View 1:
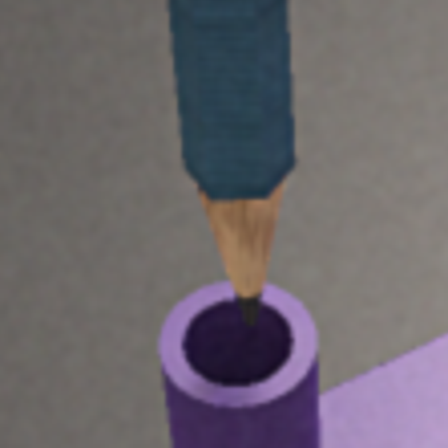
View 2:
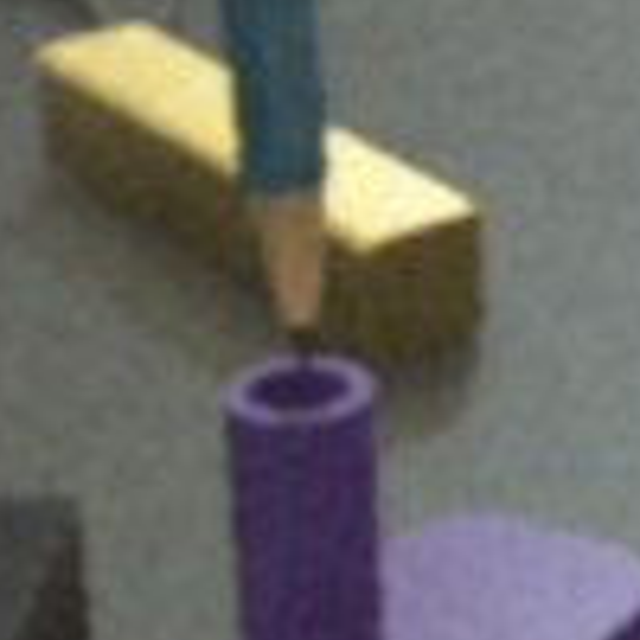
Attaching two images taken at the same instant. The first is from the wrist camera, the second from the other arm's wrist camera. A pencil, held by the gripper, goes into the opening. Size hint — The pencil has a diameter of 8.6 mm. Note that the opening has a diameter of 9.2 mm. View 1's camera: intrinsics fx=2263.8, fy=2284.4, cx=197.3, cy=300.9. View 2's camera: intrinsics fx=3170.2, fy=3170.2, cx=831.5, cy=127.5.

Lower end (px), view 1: (251, 322)
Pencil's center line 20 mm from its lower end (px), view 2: (282, 148)
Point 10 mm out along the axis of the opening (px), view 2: (291, 284)
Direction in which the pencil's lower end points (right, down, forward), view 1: [0.07, 0.69, 0.72]
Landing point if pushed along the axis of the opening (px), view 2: (306, 382)
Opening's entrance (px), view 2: (297, 389)
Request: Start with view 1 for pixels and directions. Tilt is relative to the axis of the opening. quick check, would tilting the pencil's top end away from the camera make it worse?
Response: yes
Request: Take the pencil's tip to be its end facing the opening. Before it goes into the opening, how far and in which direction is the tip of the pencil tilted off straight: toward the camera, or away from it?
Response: 5° toward the camera
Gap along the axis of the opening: 1.6 mm
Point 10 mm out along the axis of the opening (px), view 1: (231, 264)
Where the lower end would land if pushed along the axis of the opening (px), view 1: (251, 334)
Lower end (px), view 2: (305, 366)
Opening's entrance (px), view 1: (237, 342)
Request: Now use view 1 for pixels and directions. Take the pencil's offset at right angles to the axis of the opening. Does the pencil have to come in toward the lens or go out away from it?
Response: in
